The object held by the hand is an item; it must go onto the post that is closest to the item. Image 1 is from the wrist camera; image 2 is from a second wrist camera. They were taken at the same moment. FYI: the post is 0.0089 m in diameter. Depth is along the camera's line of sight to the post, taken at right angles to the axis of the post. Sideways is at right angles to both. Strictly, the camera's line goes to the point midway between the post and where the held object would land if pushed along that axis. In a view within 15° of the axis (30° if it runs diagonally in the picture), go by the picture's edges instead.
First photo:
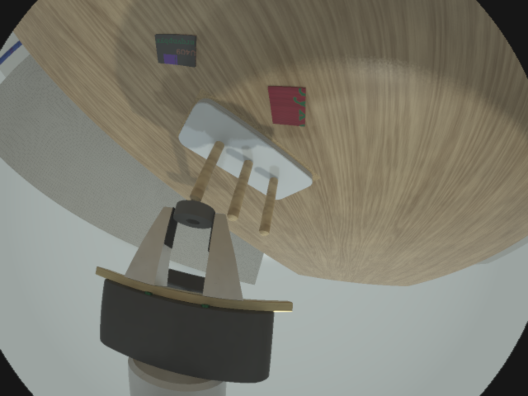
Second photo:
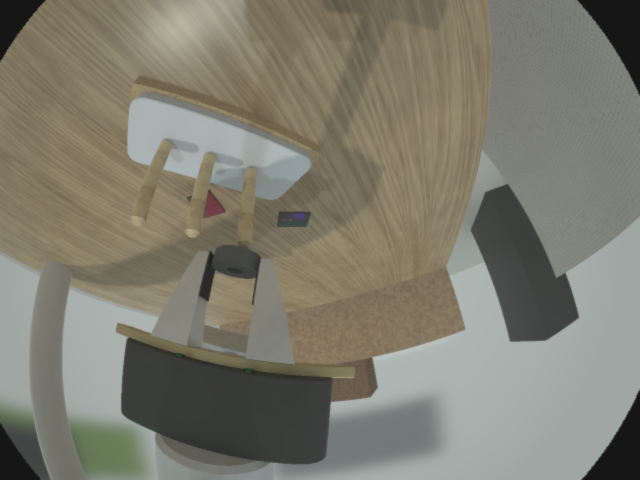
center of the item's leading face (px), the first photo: [195, 209]
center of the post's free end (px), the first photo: [194, 201]
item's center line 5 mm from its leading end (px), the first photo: [194, 215]
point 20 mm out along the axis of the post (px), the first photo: [184, 227]
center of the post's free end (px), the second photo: [244, 246]
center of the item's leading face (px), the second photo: [238, 255]
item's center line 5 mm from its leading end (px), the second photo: [236, 263]
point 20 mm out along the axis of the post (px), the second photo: [242, 280]
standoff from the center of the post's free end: 5.4 mm
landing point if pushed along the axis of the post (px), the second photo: [238, 246]
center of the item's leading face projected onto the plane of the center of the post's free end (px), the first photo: [198, 202]

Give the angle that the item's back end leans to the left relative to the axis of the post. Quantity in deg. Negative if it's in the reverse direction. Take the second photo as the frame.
8

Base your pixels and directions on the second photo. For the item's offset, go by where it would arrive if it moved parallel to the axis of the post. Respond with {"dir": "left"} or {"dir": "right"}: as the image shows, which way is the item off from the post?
{"dir": "left"}

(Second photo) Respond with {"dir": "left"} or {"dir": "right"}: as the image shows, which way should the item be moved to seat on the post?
{"dir": "right"}

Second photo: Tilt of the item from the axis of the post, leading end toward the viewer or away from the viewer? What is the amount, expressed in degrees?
away, 1°
